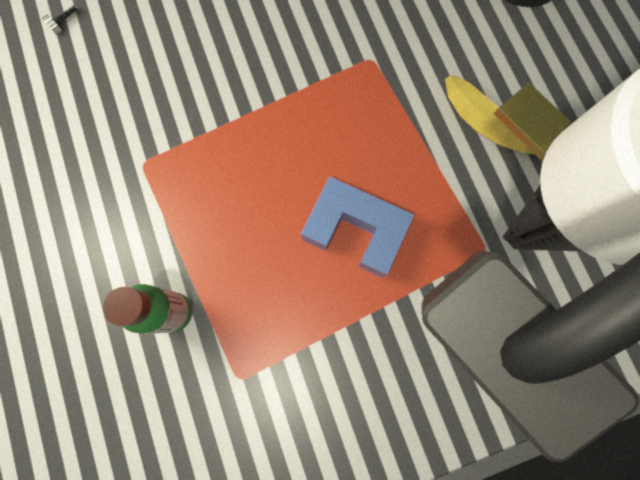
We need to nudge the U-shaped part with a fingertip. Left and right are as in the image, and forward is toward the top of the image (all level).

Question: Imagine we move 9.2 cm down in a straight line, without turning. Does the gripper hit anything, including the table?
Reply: No.
